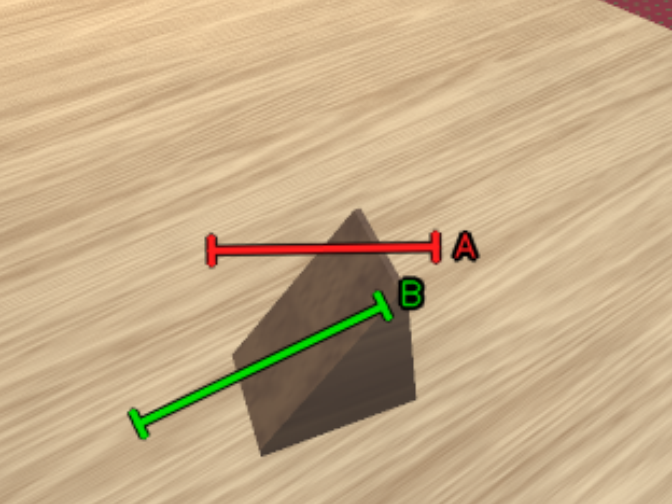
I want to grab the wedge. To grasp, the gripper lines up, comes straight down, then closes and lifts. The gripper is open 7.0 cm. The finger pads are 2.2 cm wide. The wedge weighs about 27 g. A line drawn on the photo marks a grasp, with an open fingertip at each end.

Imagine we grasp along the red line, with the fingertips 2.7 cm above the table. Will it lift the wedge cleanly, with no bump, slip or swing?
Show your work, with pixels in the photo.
Open fingertips: (211, 250) and (435, 246)
Way in: clear.
The fingers overlap it by 1.9 cm from their tips.
They only catch its edge, so the first finger pushes it aside.
Answer: No.
